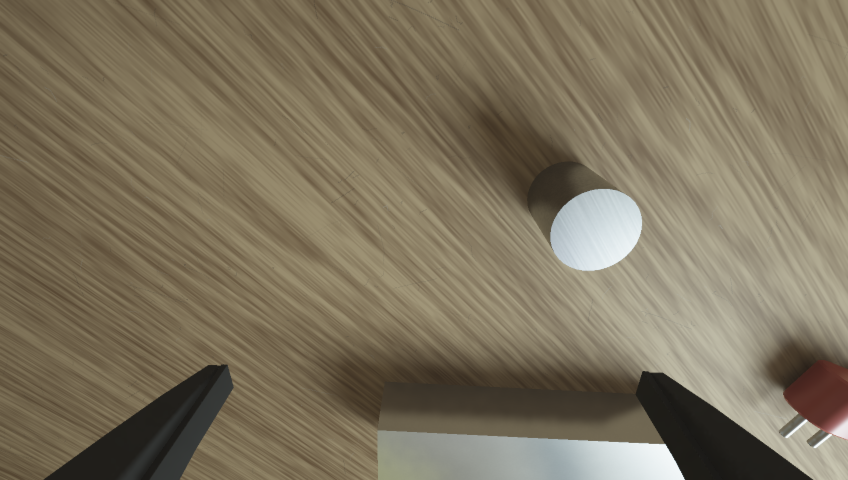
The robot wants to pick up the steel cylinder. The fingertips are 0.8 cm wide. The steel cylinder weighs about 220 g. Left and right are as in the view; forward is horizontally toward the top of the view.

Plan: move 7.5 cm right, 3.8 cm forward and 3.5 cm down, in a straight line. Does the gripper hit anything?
No

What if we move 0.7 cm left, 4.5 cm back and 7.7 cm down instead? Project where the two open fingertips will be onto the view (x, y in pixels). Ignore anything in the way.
[311, 329] and [527, 332]

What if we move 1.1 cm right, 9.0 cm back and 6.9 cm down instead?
[351, 410] and [555, 414]

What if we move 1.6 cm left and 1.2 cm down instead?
[197, 344] and [562, 349]
